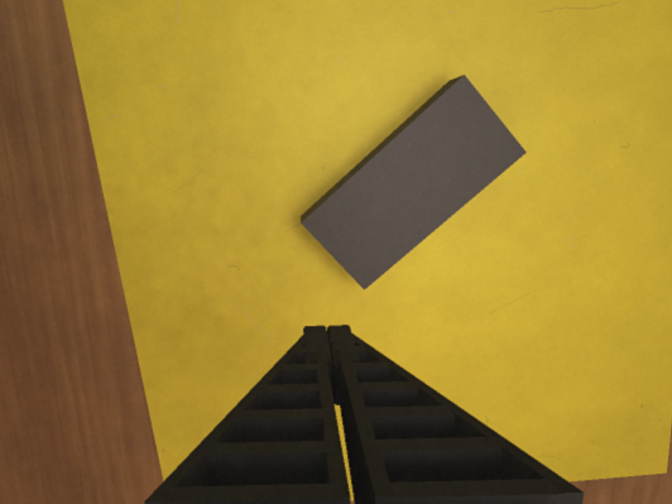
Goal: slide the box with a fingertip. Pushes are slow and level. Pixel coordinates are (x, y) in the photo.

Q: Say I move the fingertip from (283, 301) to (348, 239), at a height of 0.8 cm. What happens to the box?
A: It slides along with almost no turn.
